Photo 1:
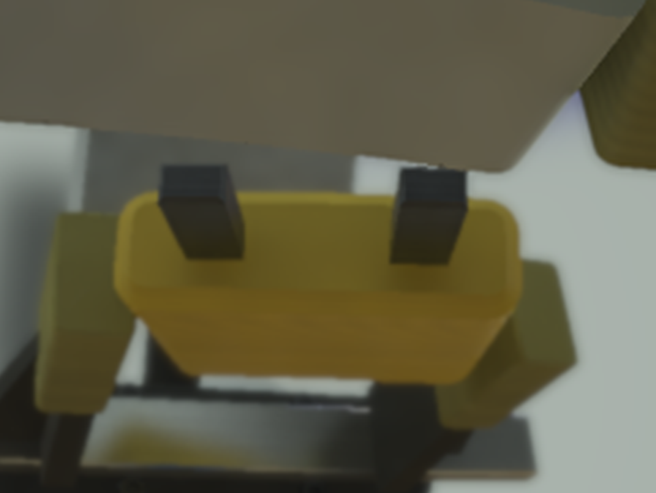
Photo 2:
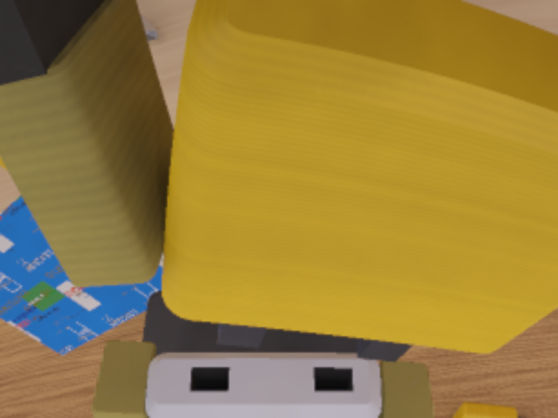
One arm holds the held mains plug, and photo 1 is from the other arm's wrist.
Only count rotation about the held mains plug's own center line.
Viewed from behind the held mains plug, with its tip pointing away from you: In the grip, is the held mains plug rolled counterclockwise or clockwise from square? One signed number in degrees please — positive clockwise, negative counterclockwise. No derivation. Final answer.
-2.9
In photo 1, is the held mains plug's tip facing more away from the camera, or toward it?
toward
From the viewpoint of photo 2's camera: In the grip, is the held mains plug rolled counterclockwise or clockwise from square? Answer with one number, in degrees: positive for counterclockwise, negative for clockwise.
2.9
